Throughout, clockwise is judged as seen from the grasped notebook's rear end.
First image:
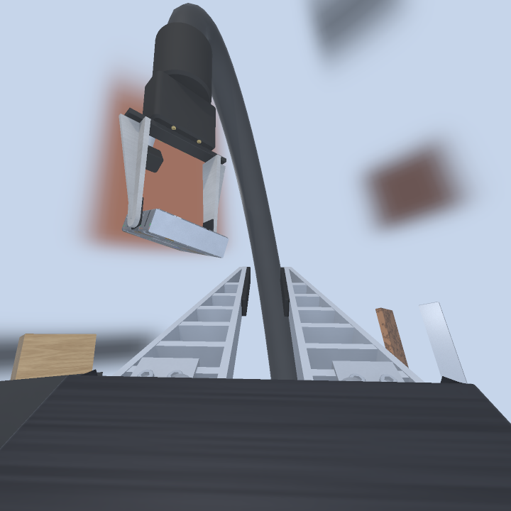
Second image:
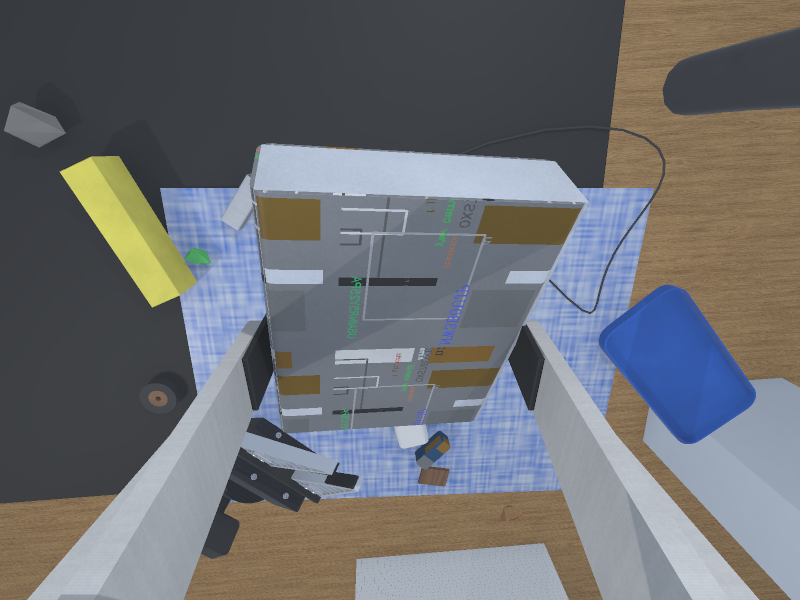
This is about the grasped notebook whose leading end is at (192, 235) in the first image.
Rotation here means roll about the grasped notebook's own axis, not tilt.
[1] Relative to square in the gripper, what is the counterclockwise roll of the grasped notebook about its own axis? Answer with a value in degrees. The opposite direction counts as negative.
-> +8
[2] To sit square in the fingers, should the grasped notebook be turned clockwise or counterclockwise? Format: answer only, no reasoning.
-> clockwise
